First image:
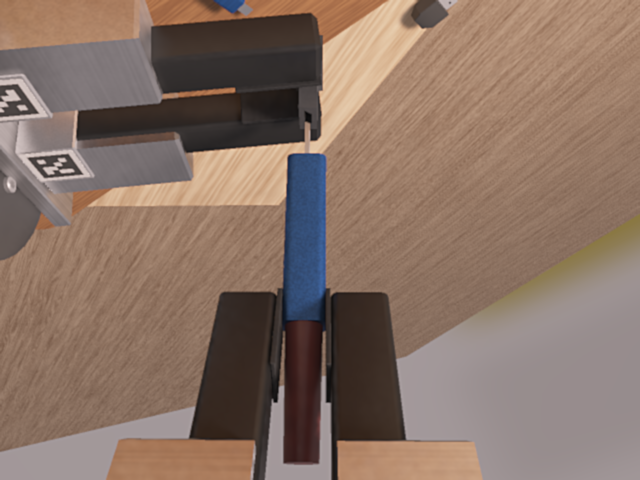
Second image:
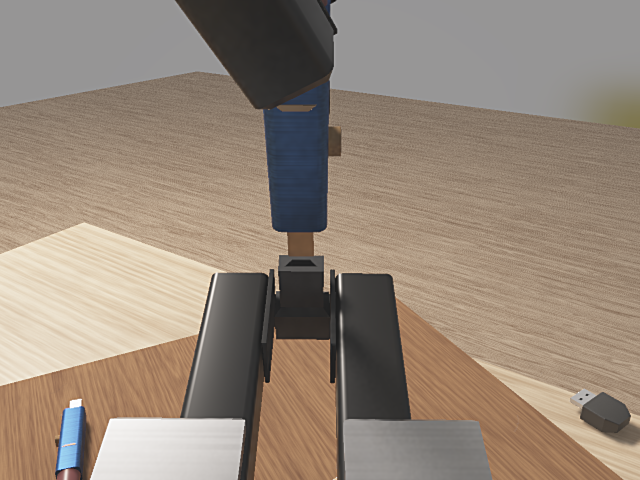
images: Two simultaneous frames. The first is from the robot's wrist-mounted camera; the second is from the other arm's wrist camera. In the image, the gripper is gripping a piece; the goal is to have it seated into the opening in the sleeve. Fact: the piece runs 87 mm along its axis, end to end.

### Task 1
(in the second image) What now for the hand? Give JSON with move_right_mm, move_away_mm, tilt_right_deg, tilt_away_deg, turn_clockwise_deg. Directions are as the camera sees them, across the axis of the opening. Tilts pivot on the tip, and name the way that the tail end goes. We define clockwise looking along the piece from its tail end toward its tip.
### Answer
{"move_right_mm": -0.1, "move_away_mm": 0.0, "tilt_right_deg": 0, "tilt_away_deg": 0, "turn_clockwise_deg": 0}

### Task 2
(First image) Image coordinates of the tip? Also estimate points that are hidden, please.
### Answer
(307, 127)

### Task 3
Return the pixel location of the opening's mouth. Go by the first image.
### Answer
(308, 118)

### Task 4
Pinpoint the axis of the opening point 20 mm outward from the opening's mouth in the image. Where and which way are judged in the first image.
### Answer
(306, 181)

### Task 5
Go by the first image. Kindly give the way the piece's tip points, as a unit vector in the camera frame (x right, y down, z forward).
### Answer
[0.01, -0.91, 0.41]

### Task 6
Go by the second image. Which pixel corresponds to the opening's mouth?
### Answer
(301, 263)

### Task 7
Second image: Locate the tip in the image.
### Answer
(301, 254)

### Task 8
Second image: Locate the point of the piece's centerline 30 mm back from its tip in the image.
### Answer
(297, 143)

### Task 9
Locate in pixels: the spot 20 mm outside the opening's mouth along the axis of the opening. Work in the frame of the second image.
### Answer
(299, 195)

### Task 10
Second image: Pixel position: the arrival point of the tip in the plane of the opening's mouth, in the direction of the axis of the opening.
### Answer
(301, 263)

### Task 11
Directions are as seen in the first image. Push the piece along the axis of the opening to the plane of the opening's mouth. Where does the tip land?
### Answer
(307, 118)
